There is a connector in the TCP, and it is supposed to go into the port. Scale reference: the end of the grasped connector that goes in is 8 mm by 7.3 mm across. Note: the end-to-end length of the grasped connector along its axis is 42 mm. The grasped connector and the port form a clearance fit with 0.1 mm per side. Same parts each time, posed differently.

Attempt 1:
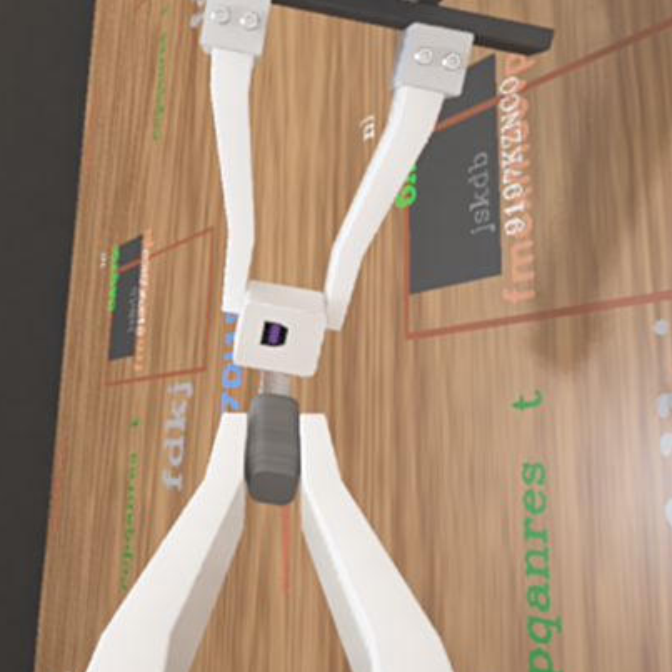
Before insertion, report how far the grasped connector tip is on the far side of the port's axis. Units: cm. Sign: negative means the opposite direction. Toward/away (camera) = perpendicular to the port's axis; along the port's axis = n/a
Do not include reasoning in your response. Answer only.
0.00
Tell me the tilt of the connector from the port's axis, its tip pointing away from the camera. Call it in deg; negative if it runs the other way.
0
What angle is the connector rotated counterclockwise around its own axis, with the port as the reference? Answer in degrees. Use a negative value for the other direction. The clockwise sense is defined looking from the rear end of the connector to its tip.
0
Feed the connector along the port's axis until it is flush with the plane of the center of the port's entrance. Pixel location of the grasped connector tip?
(274, 334)

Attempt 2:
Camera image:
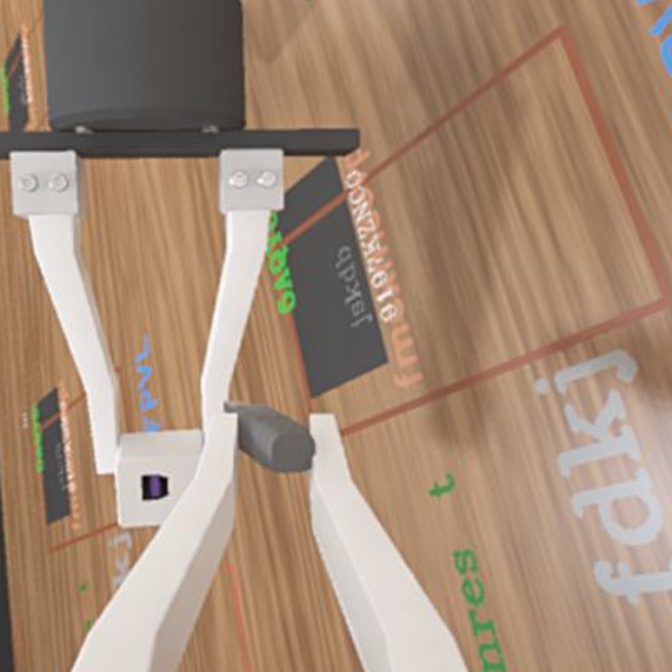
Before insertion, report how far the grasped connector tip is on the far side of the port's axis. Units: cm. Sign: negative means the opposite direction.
-2.43
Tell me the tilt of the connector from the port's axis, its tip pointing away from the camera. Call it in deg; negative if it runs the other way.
13
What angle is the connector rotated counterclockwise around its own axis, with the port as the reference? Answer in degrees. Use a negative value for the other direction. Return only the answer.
-4
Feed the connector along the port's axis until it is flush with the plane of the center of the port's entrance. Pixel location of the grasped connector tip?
(233, 401)

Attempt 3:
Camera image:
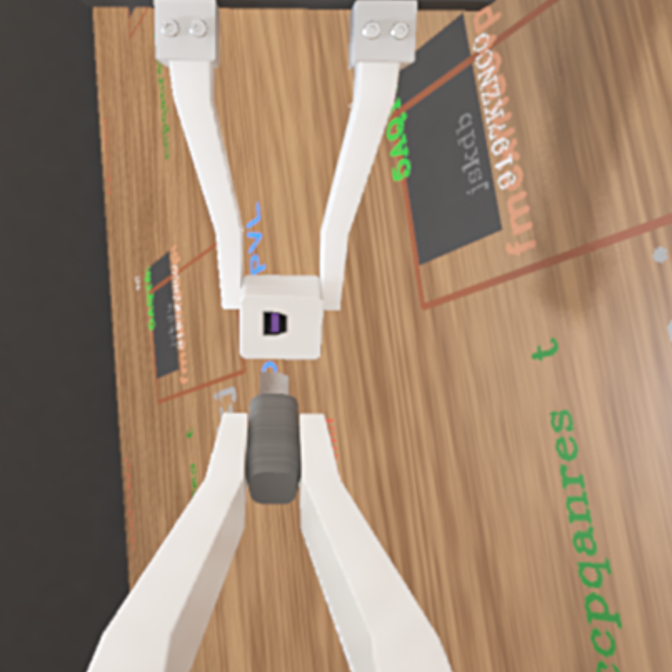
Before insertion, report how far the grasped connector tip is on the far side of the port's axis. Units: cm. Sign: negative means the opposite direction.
0.00
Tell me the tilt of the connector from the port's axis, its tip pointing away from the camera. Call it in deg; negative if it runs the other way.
0
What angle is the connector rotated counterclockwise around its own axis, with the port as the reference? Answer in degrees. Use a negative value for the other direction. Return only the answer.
0
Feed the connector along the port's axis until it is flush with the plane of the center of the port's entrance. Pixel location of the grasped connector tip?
(275, 323)

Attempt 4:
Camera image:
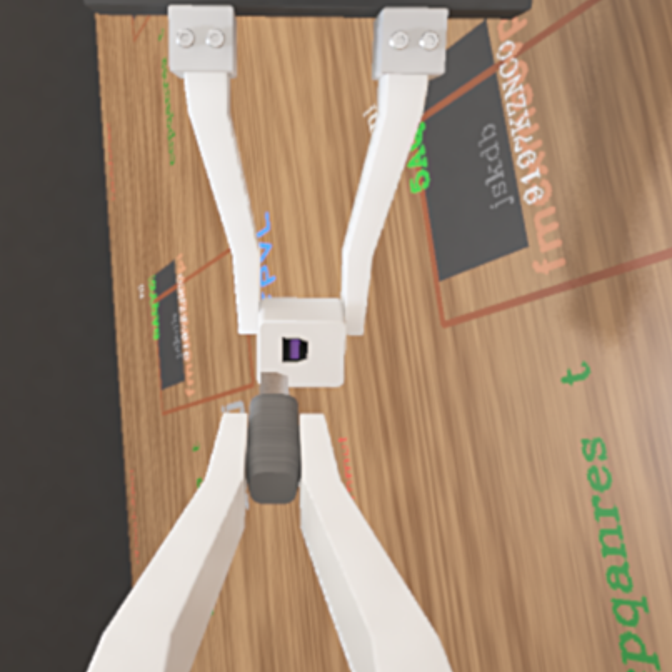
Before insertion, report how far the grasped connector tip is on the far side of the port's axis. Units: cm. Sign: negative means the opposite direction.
-0.15
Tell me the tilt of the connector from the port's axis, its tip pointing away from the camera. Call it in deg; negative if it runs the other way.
0
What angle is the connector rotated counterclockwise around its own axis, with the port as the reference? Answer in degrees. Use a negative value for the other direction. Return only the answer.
0
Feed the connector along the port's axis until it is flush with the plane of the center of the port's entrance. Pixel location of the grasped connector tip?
(274, 345)

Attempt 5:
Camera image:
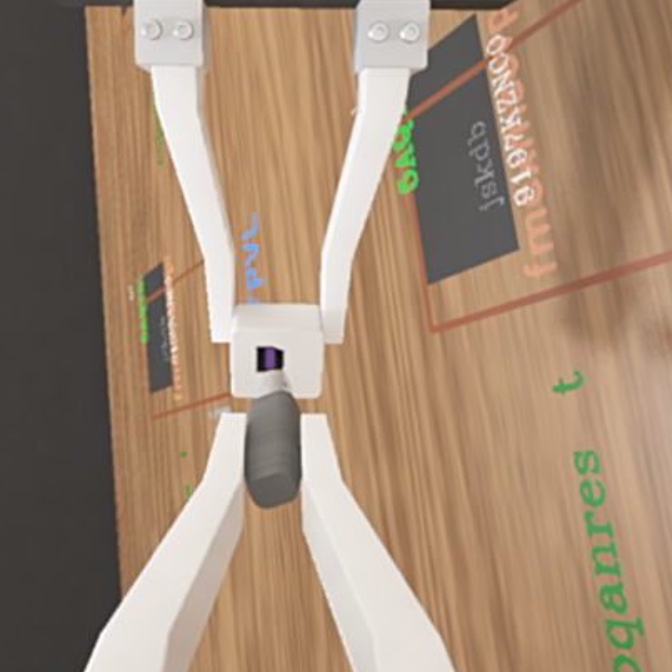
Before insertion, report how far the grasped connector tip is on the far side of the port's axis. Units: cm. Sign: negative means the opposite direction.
0.08
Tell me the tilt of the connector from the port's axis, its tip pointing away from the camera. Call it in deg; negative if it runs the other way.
-2
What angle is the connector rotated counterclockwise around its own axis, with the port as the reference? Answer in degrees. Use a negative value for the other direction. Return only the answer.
24
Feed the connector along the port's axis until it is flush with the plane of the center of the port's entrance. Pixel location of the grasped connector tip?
(275, 362)

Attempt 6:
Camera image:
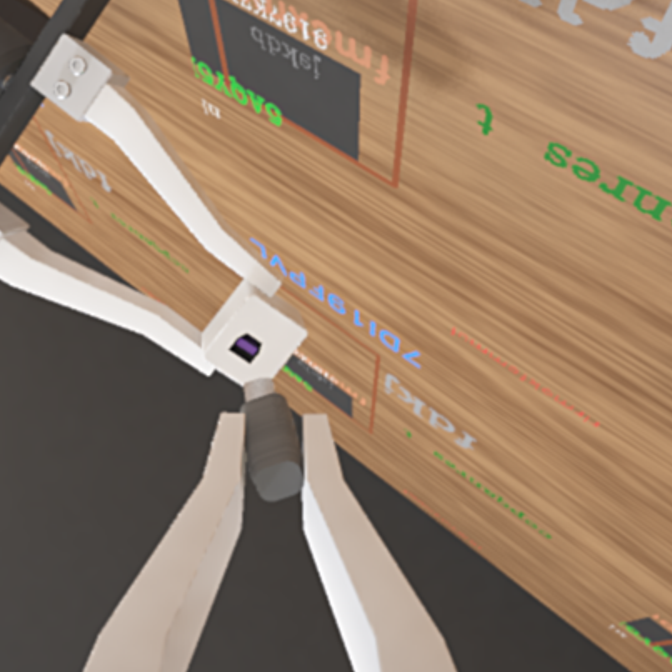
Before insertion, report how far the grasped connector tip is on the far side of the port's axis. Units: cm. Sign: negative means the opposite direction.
0.19
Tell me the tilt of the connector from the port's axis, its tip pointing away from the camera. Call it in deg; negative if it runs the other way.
0
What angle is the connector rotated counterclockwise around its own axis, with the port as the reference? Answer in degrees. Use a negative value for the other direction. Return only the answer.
-34
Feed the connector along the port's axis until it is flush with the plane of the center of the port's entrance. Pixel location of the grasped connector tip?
(253, 352)

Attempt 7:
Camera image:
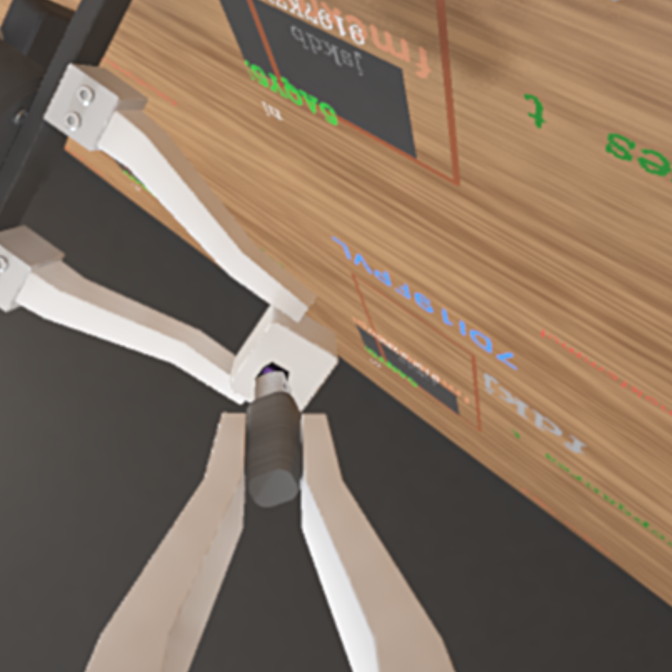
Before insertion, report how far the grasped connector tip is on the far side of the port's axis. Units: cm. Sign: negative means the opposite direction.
-0.34
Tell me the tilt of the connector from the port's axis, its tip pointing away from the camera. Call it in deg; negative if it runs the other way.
-3
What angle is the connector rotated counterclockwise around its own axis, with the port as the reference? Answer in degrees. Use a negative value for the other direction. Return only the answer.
-34
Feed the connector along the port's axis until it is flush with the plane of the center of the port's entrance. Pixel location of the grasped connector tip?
(276, 365)

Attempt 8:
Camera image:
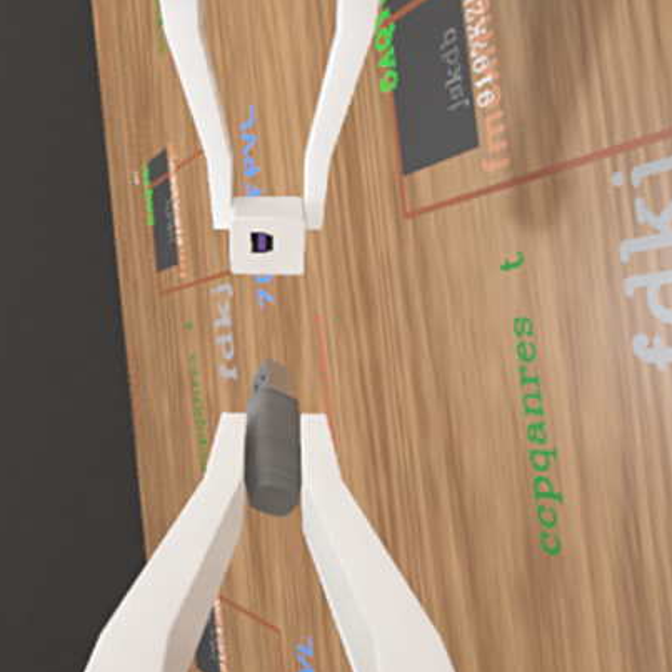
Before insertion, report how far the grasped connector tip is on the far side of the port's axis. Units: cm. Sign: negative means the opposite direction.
-0.02
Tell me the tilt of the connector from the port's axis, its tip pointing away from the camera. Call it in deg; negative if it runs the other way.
-1
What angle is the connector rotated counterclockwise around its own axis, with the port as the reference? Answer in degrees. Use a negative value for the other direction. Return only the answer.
-29
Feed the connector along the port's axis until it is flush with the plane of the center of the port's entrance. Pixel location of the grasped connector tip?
(274, 242)
